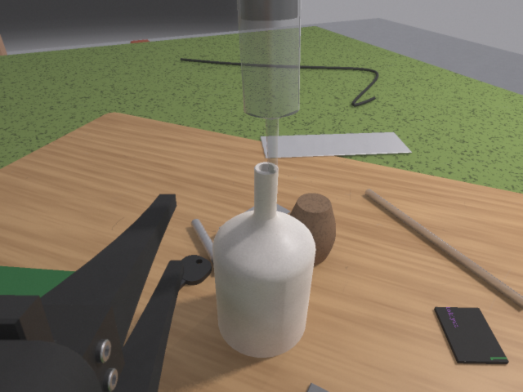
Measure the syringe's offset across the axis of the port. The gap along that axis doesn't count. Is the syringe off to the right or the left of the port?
It's off to the right.
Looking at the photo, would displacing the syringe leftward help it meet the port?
Yes
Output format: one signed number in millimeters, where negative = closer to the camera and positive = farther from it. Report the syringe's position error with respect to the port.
-3
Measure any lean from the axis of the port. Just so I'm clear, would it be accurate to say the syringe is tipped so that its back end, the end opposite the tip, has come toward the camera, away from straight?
No
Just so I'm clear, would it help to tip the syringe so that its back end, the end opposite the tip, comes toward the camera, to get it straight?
Yes
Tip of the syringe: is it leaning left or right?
Right.
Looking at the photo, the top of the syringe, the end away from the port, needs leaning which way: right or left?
right
